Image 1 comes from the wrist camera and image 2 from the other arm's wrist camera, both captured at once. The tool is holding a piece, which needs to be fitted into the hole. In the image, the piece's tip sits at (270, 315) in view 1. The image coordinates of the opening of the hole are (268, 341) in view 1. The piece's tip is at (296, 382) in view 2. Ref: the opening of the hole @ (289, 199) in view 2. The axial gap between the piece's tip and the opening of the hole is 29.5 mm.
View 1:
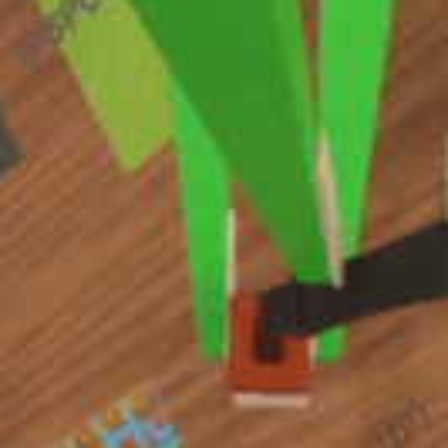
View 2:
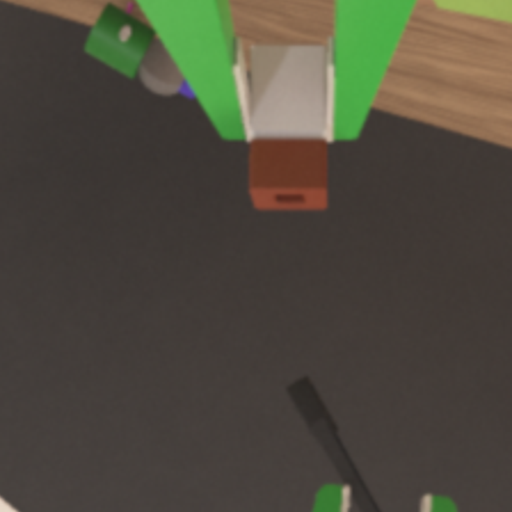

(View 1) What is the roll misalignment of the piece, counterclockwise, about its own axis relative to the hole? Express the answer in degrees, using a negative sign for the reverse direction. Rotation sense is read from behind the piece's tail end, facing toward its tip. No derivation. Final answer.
+4.5

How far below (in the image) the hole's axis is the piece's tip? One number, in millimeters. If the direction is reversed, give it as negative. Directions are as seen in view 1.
+1.7

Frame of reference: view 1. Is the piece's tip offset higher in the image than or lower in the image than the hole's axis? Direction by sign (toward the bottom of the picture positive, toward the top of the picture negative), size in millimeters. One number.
+1.7
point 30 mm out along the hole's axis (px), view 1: (261, 300)
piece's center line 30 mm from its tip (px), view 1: (409, 271)
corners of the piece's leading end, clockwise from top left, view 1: (255, 291), (283, 293), (285, 338), (258, 337)
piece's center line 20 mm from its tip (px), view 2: (359, 491)
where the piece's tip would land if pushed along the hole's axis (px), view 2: (296, 201)
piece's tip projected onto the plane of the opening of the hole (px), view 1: (275, 352)

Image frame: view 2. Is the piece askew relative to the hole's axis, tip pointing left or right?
left

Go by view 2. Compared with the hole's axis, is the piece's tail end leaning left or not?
no
